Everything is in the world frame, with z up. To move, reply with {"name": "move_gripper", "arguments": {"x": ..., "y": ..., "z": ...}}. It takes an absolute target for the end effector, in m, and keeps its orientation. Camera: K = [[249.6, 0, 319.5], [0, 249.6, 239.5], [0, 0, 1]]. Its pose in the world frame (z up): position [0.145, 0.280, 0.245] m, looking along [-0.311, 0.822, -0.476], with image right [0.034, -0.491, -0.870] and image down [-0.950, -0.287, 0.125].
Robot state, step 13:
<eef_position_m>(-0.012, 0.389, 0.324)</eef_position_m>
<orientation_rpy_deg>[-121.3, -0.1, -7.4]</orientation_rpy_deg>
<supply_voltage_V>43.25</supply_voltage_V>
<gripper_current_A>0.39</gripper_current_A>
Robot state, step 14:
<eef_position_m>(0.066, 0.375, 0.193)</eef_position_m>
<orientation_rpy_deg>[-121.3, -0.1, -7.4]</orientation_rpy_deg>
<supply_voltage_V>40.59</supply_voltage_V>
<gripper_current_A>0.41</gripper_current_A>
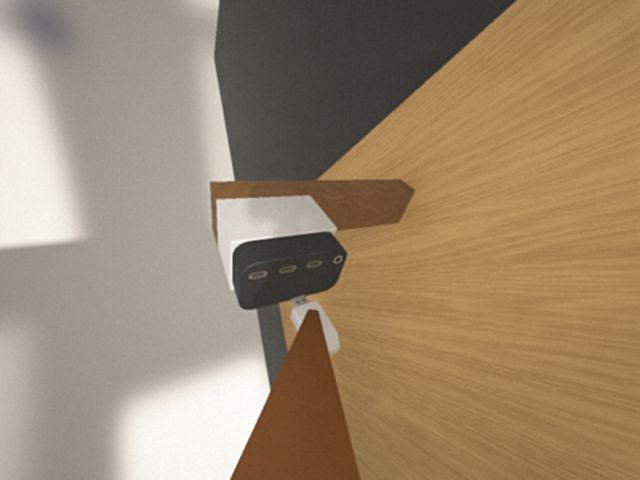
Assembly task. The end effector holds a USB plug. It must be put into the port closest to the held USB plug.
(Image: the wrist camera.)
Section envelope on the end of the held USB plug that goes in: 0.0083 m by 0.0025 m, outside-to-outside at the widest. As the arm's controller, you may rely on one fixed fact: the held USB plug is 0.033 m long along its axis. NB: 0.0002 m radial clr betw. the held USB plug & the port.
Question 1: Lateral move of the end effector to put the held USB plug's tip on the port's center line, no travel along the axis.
{"name": "move_gripper", "arguments": {"x": 0.066, "y": 0.375, "z": 0.190}}

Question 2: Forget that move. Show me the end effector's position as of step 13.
(-0.012, 0.389, 0.324)
